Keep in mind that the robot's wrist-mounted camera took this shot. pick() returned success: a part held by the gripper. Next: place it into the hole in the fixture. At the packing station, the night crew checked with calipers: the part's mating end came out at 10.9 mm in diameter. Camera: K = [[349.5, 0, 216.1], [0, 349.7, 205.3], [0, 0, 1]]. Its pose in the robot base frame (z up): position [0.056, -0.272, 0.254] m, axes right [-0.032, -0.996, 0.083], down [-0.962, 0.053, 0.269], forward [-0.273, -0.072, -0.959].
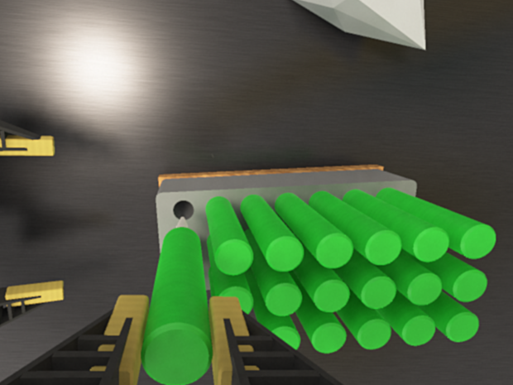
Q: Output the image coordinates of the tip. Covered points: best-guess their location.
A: x=182, y=218
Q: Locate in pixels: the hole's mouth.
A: x=183, y=210
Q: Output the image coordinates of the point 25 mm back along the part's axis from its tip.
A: x=182, y=233
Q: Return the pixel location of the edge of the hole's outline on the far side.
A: x=183, y=220
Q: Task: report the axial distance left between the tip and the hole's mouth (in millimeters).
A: 24.9
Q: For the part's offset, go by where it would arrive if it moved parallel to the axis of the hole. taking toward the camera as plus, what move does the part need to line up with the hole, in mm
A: -2.6 mm
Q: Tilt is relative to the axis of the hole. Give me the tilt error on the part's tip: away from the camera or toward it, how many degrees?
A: Away from the camera, 2°
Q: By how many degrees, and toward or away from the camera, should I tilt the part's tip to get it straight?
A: 2 degrees, toward the camera.
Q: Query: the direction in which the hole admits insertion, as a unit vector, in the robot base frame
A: [0.00, 0.00, -1.00]
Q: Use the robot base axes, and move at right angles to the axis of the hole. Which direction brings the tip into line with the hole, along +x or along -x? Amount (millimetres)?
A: 2.6 mm -x
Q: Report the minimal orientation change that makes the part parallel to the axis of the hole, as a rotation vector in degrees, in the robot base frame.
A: [0, -2, 0]
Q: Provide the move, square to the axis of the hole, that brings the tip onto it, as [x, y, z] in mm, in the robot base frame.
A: [-2.6, -0.1, 0.0]
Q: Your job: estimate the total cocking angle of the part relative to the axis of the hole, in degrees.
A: 2
